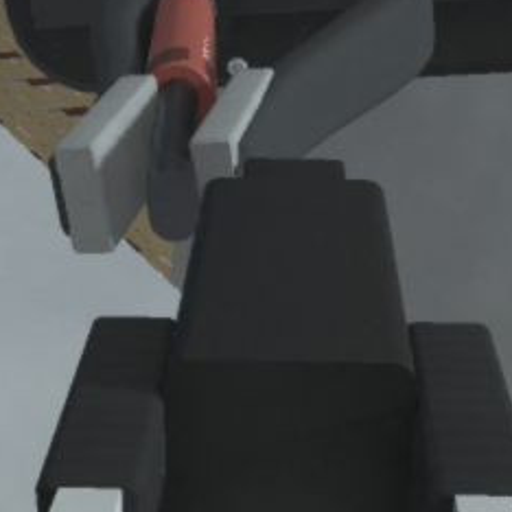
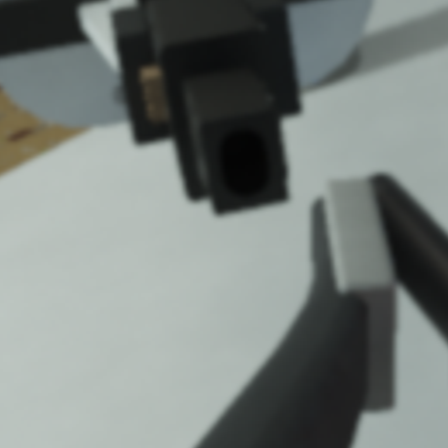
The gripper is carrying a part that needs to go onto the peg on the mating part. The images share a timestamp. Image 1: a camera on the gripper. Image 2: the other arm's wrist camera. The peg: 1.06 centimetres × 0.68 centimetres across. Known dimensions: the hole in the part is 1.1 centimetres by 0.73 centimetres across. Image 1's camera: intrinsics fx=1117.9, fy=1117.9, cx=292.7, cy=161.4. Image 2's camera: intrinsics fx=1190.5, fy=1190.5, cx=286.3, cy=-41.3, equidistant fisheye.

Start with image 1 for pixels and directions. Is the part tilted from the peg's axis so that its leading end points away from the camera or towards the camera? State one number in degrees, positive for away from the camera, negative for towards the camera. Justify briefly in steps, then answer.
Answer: If it were straight, the part would be seen about 25° from end-on
It's seen about 25° from end-on
Its back end leans 25 - 25 = 0°
Answer: 0
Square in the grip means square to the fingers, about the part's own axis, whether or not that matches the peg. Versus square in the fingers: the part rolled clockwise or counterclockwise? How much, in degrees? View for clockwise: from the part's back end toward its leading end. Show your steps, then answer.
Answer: Across its leading end, its midline runs from [243, 217] to [342, 219]
Square in the fingers, that would run from [243, 217] to [342, 219]
So it's rolled about 0°
Answer: 0°
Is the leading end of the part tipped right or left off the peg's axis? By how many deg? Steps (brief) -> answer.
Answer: Leading end at [293, 218]
50 mm back along its center line: [288, 483]
If it were straight, that would be at [338, 478]
The difference has a component of 50.7 px left
At about 12.73 px/mm, that's 50.7 / 12.73 = 4.0 mm
Its back end leans asin(4.0 / 50) = 5° that way, so its leading end points right
Answer: 5° right
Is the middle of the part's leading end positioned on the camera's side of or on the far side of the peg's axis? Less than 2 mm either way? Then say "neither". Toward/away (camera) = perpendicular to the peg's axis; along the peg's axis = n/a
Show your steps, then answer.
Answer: Image 1: leading end at [293, 218], peg at [172, 206]
Image 2: leading end at [244, 163], peg at [378, 207]
Let g be the gap along the axis, d the offset away from image 1's camera, and s the offset to the right in image 1
s ≈ 15.1 mm
In image 1 it looks 0.4 mm out along the axis: 0.4 g + 0.91 d - 0.12 s = 0.4
In image 2 it looks 17.6 mm out along the axis: 0.5 g - 0.73 d + 0.46 s = 17.6
Solving: g = 15.1 mm, d = -4.2 mm
Answer: camera's side
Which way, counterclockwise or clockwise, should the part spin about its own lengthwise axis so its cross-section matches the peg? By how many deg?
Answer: 7° counterclockwise
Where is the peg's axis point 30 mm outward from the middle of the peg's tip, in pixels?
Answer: [164, 317]
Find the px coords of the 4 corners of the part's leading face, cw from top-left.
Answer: [243, 156], [344, 158], [340, 276], [243, 274]
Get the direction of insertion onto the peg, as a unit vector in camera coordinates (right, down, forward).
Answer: [-0.07, -0.36, 0.93]
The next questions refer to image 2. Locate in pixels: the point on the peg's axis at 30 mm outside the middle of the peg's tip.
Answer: [317, 138]
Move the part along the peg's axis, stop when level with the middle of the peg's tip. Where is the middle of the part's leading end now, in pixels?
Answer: [269, 201]
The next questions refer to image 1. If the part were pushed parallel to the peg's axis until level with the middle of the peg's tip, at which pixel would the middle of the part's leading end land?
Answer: [285, 171]
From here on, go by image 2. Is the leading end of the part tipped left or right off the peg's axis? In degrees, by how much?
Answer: 5° left
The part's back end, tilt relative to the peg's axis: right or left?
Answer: right
